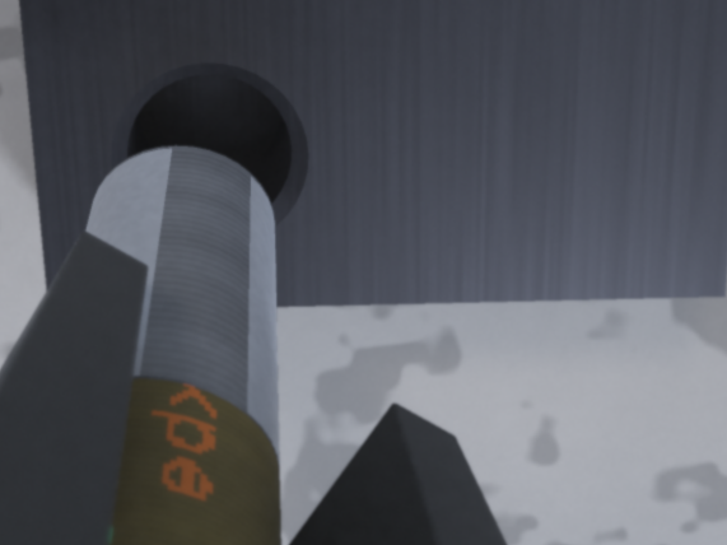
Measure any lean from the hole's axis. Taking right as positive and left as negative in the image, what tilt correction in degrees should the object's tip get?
-2°

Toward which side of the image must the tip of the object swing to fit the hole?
Left

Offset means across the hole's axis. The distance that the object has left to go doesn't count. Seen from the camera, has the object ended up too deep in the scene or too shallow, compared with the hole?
Too shallow

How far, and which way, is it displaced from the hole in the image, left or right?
2.1 mm left

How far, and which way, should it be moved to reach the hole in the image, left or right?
2.1 mm right

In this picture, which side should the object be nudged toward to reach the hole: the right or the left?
It should be nudged toward the right.

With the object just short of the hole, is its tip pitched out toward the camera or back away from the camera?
Out toward the camera

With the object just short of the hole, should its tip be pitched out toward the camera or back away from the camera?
Back away from the camera
